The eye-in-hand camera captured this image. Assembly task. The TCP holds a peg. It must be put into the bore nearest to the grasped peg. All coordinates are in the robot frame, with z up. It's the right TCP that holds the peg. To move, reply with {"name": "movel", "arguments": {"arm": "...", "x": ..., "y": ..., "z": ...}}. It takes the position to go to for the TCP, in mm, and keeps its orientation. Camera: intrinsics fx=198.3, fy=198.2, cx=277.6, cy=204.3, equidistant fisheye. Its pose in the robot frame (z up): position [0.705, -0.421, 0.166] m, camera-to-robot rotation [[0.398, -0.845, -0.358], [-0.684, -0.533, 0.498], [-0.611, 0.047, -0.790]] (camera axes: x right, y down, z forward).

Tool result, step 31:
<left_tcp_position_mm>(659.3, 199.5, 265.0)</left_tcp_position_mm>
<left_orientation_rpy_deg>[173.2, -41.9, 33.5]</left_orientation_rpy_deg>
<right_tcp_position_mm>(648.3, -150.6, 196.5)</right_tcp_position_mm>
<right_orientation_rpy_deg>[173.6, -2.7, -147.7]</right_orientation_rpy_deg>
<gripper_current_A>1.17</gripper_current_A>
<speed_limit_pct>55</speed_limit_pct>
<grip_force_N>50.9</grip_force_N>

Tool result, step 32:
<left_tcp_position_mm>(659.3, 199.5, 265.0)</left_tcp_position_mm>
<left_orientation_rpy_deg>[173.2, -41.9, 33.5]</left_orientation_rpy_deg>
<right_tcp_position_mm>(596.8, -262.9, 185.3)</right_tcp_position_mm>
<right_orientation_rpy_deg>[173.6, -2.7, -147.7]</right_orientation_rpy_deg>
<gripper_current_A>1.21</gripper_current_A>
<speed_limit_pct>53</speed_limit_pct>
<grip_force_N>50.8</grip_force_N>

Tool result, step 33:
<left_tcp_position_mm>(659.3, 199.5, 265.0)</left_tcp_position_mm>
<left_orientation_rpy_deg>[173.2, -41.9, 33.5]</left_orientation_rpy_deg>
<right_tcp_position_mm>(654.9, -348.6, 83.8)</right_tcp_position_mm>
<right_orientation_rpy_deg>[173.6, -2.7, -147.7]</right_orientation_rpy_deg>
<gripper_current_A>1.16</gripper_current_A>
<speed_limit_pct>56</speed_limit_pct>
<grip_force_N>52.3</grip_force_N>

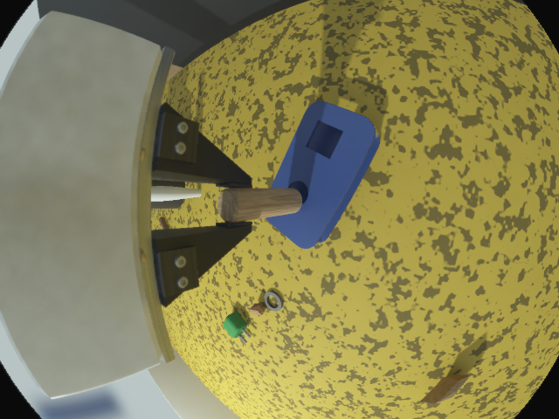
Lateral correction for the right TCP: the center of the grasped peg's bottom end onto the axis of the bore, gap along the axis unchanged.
{"name": "movel", "arguments": {"arm": "right", "x": 660.7, "y": -347.0, "z": 83.8}}
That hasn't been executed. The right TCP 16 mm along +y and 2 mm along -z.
{"name": "movel", "arguments": {"arm": "right", "x": 654.9, "y": -332.6, "z": 81.8}}
